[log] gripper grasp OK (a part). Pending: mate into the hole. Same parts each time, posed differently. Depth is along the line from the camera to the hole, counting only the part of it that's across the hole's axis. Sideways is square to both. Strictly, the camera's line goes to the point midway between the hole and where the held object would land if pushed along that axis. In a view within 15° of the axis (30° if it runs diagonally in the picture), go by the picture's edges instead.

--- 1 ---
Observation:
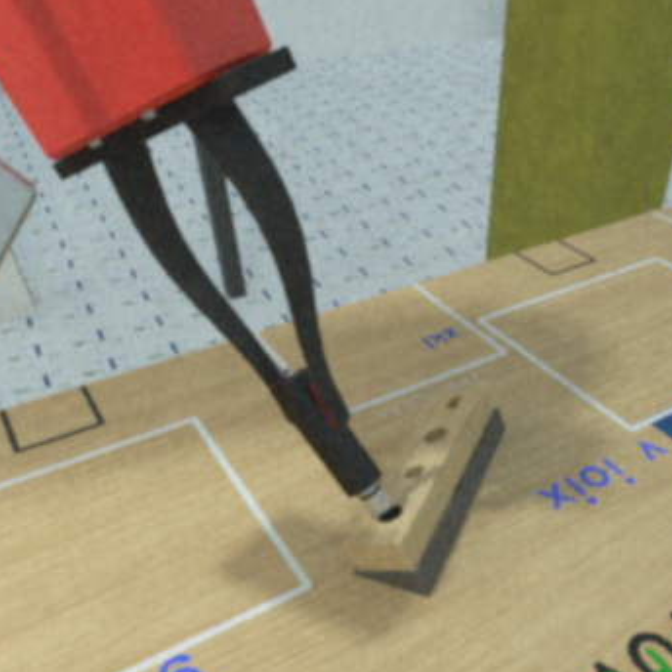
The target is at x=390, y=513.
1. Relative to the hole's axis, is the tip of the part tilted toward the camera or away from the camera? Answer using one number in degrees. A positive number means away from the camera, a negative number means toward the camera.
-12.0
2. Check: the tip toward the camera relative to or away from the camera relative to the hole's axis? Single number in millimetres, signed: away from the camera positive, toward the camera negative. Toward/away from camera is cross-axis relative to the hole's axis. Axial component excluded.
-1.6
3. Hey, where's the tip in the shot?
x=382, y=508
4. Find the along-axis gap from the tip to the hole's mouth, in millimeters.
5.5 mm

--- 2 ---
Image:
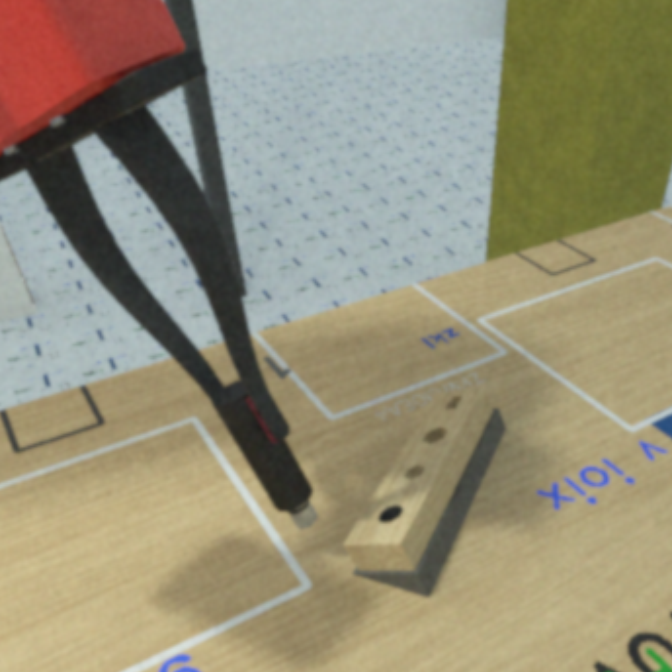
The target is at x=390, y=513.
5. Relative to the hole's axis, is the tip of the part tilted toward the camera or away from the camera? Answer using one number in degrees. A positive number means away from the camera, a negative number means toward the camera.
+2.9
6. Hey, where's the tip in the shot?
x=307, y=520
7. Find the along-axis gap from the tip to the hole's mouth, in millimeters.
12.0 mm

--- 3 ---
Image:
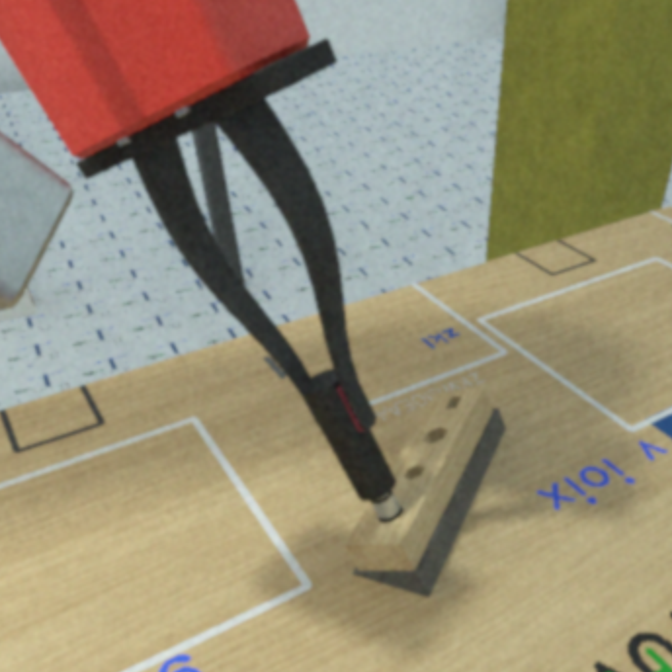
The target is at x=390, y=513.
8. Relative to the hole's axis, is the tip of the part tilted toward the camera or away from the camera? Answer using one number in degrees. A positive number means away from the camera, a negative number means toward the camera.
0.0
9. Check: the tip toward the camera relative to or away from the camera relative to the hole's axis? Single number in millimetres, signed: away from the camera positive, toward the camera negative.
0.0
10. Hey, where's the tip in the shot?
x=389, y=511
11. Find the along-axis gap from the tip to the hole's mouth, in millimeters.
1.5 mm

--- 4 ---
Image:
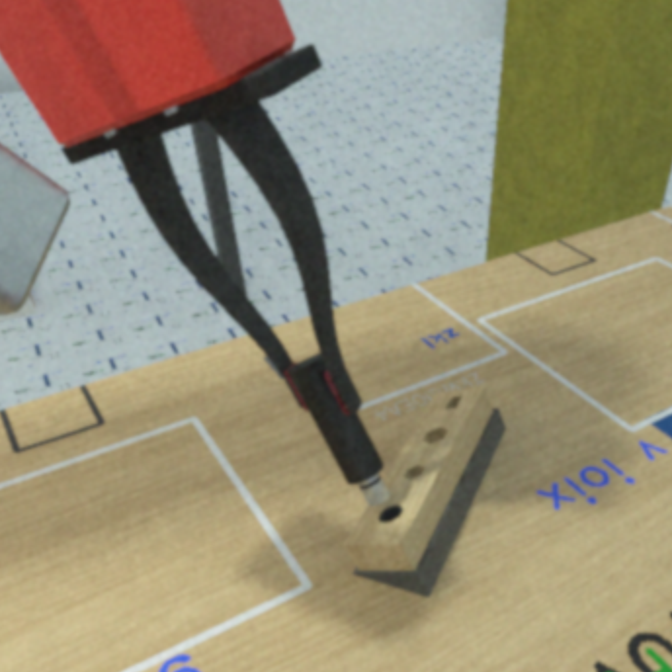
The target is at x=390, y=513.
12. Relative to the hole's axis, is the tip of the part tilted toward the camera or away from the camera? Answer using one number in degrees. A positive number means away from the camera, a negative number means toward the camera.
-11.0
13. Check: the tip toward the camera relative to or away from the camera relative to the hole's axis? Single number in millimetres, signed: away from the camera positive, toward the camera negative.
+5.3
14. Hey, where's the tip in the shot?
x=379, y=499
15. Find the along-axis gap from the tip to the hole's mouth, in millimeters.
5.8 mm

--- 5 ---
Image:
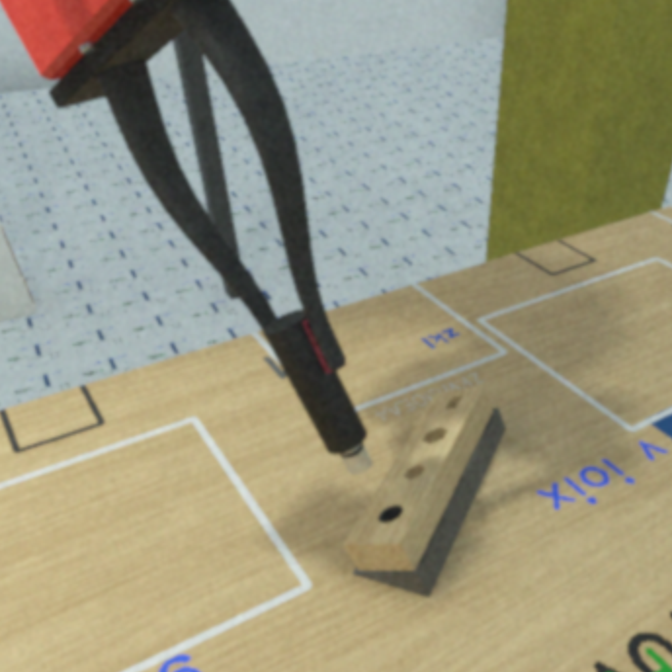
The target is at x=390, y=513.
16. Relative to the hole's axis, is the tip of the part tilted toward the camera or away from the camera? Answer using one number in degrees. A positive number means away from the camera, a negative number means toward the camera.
-0.1
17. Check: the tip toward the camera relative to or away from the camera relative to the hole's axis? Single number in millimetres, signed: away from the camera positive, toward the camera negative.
-1.4
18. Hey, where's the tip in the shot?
x=361, y=467
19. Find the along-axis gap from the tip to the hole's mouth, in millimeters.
27.8 mm

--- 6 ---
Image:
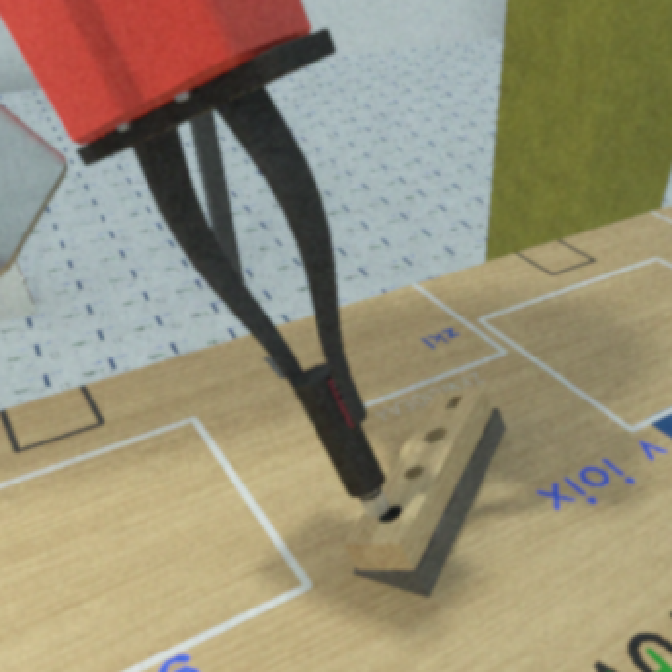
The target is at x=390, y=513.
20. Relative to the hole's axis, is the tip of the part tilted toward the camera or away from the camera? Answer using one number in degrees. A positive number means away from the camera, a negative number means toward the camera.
-1.2
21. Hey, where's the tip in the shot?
x=378, y=509
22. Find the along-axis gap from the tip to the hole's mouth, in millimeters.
4.4 mm

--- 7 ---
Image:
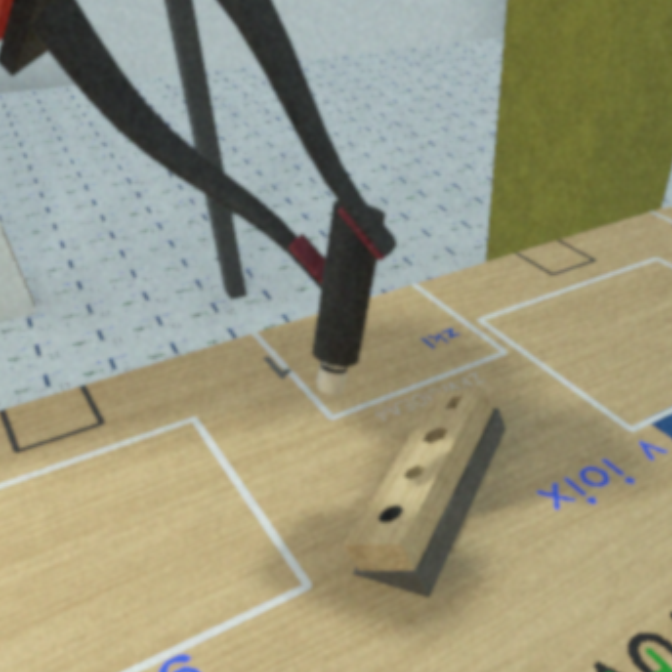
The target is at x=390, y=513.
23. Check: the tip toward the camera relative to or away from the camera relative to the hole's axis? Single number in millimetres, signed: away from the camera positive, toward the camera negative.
+0.8
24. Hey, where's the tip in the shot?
x=330, y=388
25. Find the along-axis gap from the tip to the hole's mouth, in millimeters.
63.4 mm

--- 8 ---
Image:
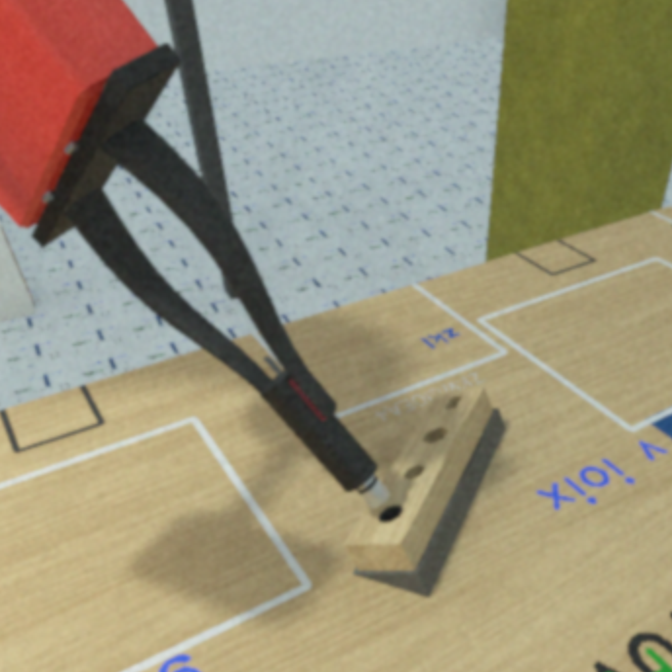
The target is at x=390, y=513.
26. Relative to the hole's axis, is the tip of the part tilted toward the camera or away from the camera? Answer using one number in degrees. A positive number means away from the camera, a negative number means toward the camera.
-10.0
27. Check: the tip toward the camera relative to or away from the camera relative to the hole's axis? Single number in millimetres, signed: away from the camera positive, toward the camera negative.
+1.1
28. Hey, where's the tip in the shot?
x=380, y=500
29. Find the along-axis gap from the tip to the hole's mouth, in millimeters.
7.9 mm
